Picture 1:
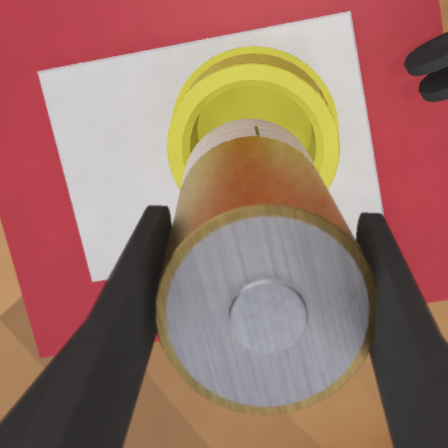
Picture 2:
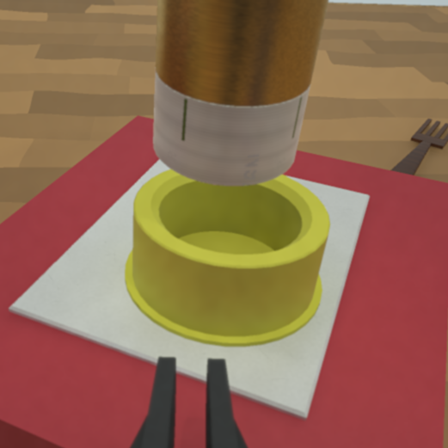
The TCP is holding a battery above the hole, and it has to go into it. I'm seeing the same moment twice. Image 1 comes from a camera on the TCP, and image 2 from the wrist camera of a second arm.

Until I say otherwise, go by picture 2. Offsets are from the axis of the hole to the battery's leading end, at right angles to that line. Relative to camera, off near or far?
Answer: Far

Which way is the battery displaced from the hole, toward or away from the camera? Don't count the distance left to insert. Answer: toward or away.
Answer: away

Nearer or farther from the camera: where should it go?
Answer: nearer

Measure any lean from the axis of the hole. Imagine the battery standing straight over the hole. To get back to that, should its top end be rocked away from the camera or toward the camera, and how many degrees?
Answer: Away from the camera, 5 degrees.

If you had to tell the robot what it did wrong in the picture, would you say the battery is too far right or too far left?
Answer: I'd say it's too far left.

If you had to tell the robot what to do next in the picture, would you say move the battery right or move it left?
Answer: I'd say move it right.
